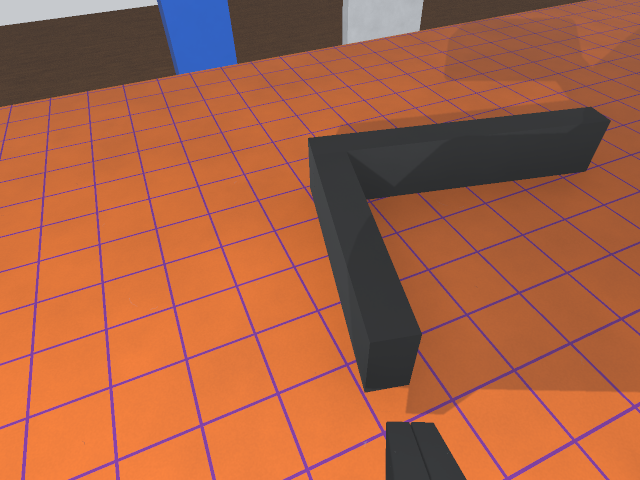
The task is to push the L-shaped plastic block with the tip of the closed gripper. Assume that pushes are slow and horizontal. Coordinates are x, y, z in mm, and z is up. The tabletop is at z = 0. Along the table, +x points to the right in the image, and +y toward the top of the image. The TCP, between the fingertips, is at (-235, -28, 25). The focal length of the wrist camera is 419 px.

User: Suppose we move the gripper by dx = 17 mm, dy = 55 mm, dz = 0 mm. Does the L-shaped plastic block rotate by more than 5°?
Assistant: No

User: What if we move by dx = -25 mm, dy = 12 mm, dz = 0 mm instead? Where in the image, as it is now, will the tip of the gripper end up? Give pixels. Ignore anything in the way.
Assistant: (320, 413)

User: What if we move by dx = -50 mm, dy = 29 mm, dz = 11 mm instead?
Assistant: (239, 346)
